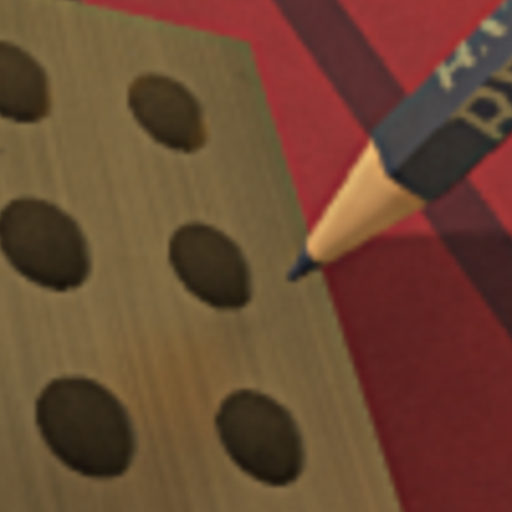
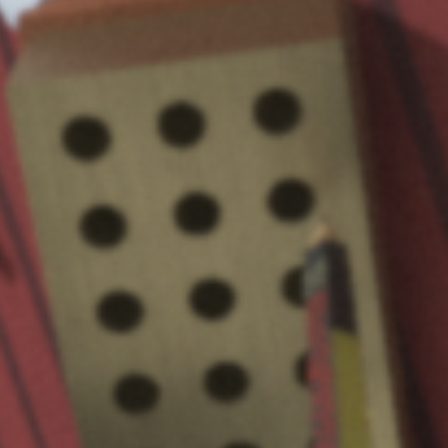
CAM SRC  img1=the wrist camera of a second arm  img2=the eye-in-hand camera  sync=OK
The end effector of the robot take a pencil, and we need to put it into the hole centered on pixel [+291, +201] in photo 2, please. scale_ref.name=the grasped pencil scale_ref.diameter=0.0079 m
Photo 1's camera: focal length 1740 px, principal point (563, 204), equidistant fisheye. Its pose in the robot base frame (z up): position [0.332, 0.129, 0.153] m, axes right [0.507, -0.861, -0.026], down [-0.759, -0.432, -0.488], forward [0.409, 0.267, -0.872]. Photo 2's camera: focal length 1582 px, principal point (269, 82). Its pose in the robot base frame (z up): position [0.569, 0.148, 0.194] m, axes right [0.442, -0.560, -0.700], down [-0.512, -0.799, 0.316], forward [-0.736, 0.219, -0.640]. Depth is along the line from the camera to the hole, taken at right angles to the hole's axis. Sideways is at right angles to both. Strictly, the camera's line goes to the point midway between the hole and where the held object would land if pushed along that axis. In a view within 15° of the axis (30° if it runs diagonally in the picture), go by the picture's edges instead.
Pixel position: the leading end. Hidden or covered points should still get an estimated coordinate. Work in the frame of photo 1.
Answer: (290, 278)
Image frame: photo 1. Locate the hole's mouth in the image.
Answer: (212, 266)
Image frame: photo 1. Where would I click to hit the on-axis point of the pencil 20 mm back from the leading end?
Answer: (443, 131)
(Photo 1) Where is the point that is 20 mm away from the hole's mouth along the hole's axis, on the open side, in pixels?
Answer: (357, 118)
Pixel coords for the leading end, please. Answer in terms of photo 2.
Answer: (324, 218)
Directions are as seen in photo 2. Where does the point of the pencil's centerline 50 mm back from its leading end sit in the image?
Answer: (336, 366)
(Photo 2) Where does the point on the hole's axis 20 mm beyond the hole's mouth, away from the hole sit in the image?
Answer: (293, 251)
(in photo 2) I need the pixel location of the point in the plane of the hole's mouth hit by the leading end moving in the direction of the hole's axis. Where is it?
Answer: (323, 211)
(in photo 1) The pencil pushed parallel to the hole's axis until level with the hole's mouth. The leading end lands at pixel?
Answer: (269, 298)
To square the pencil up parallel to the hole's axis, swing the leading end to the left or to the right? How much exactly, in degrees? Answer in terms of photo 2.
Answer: 0.0 deg
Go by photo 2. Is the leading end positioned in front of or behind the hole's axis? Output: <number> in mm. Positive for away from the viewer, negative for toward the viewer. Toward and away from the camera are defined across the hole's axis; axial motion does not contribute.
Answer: +2
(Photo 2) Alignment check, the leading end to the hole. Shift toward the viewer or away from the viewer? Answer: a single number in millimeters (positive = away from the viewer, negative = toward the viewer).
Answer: -2
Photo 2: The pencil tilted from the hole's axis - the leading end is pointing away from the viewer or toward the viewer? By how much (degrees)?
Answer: 0.0 deg
